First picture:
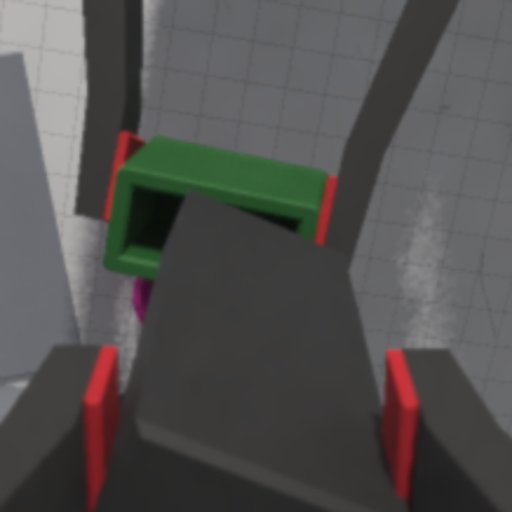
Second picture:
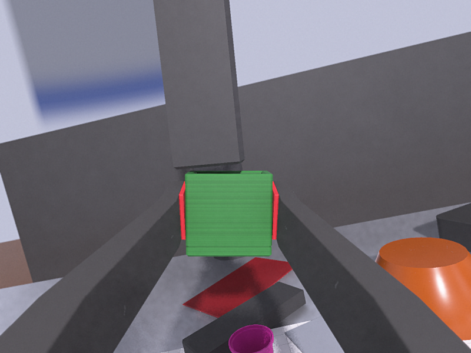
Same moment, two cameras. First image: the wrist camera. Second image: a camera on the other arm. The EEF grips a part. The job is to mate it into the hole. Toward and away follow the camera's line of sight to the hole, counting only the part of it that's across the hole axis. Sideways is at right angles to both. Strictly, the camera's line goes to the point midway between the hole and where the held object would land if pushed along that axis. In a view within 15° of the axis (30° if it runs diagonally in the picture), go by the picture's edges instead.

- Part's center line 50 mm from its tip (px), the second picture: [198, 62]
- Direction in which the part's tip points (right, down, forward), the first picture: [-0.01, -0.35, 0.94]
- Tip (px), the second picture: [209, 165]
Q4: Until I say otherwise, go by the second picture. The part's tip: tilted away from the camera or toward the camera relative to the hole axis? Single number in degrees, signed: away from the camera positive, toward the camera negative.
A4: 0
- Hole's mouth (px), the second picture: [228, 172]
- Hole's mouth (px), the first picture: [209, 239]
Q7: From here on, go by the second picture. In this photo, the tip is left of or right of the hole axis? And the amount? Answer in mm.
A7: Left, 9.4 mm
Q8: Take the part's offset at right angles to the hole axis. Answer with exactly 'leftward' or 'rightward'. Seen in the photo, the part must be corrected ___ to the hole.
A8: rightward
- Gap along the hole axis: 3.2 mm
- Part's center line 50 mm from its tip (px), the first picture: [252, 334]
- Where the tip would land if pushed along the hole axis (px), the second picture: [210, 172]
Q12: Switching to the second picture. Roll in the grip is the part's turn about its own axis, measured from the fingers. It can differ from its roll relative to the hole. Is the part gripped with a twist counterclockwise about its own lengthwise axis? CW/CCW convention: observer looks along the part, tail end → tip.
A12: No
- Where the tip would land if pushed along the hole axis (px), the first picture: [255, 247]
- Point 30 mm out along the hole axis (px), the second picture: [228, 111]
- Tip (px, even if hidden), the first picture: [253, 251]
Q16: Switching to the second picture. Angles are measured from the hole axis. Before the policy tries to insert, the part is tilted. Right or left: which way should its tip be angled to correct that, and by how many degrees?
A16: Left, 6 degrees
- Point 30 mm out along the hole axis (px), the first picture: [186, 279]
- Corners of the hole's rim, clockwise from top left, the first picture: [132, 187], [299, 222], [284, 290], [121, 256]
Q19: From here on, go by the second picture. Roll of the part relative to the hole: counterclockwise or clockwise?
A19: Clockwise
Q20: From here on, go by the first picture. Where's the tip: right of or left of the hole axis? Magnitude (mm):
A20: Right, 8.9 mm
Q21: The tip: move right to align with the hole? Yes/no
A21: No
